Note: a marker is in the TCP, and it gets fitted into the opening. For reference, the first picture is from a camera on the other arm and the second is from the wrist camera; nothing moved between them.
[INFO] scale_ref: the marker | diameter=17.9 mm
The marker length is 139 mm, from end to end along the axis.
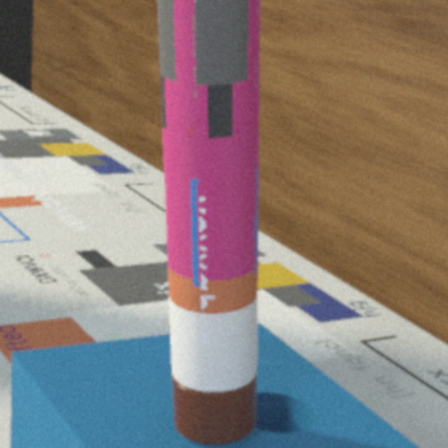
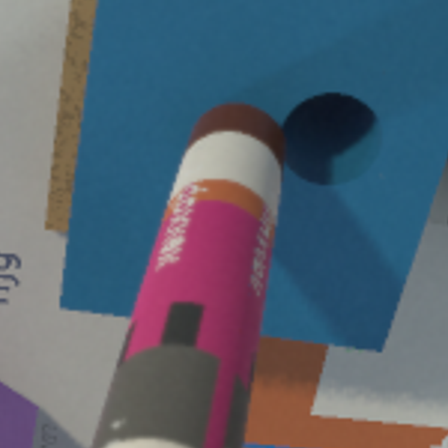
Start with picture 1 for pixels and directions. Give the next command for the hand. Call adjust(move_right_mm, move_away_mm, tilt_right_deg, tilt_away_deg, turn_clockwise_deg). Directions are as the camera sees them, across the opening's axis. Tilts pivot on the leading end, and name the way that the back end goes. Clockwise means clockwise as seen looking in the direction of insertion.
adjust(12.6, 12.2, 6, 5, 0)
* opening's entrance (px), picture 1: x=274, y=411
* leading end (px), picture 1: x=215, y=424
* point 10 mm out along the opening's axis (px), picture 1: x=279, y=372
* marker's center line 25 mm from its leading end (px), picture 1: x=213, y=322
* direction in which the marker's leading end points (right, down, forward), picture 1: [0.01, 0.85, 0.53]
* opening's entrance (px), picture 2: x=331, y=140
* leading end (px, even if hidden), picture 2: x=238, y=144
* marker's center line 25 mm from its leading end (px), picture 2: x=223, y=208
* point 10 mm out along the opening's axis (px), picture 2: x=337, y=163
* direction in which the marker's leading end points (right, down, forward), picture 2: [0.15, -0.64, 0.75]
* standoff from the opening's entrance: 1 mm
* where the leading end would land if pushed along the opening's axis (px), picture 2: x=237, y=141
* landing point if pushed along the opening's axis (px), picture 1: x=214, y=429
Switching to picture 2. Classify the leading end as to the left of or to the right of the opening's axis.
left
